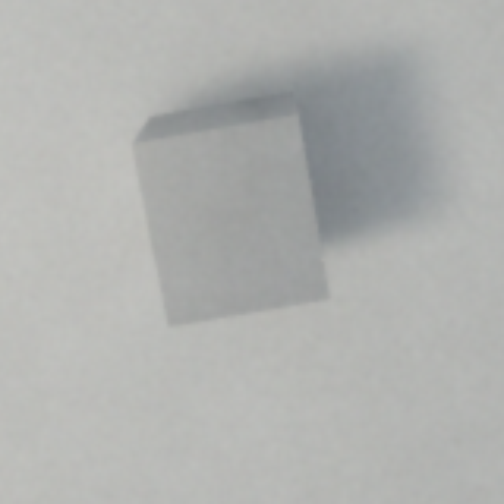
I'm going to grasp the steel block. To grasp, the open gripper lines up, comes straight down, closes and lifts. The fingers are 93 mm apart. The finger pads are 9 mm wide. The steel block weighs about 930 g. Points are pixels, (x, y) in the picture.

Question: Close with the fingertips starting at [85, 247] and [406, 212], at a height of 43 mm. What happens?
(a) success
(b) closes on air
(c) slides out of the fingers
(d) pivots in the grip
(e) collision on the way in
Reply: a
